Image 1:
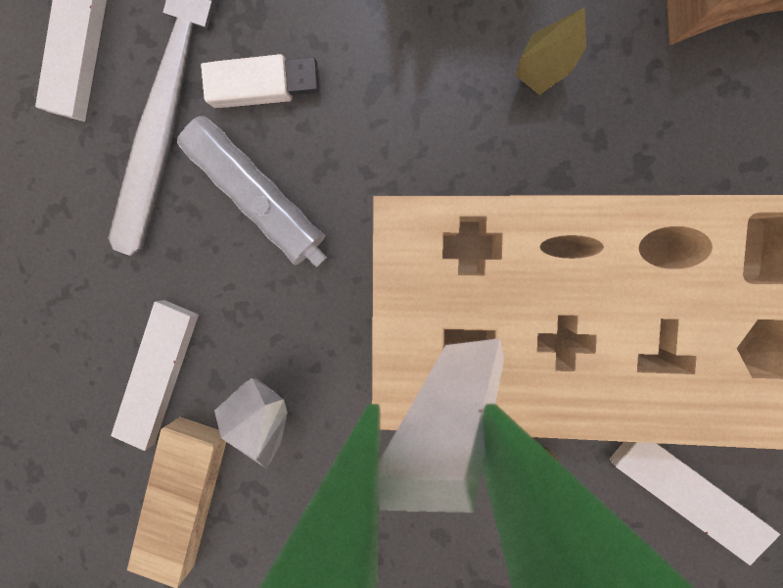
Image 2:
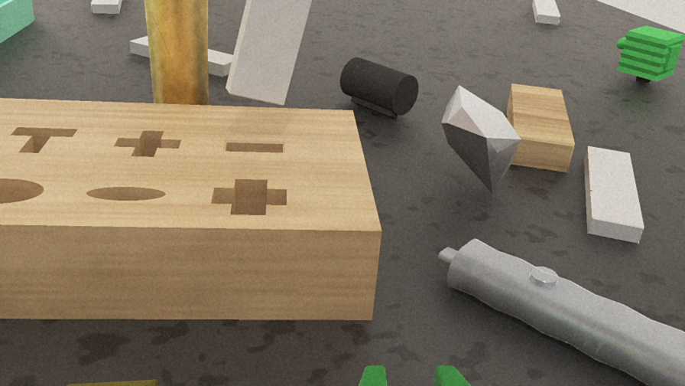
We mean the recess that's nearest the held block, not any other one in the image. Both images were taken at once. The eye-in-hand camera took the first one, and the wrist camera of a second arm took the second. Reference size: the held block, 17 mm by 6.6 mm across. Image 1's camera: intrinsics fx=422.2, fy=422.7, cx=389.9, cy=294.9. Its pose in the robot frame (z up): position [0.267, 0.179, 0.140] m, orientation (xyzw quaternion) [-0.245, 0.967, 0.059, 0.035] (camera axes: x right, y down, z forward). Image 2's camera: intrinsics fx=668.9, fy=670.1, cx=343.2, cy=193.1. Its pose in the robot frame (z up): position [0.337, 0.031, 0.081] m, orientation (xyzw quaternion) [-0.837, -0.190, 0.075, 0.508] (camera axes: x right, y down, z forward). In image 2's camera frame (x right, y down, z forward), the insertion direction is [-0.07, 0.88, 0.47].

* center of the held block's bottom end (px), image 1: (474, 351)
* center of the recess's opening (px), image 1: (469, 340)
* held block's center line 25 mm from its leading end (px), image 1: (460, 387)
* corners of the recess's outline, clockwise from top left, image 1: (444, 329), (496, 330), (495, 351), (443, 350)
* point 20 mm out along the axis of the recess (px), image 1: (475, 354)
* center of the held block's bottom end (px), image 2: (254, 97)
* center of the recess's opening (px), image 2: (254, 146)
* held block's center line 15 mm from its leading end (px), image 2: (266, 48)
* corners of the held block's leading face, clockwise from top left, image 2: (225, 88), (278, 100), (283, 106), (229, 94)
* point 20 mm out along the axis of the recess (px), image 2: (254, 85)
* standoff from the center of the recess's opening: 16 mm
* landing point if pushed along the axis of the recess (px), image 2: (254, 146)
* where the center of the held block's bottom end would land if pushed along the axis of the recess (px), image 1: (469, 340)

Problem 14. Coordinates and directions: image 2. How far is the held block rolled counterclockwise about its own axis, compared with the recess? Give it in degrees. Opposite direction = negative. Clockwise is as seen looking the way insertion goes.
13

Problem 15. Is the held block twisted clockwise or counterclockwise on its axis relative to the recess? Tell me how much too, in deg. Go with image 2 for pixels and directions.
13° counterclockwise

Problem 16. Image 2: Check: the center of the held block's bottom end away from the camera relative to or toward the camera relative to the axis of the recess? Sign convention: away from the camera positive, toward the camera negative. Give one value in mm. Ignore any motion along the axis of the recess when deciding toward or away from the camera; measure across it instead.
0

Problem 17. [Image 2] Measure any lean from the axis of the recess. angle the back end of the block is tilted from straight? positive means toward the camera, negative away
-9°

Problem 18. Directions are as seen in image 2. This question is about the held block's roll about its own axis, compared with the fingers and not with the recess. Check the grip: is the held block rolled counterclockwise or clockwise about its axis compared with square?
counterclockwise

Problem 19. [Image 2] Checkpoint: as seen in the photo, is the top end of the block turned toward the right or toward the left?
right

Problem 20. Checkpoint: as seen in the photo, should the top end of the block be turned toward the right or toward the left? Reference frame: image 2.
left
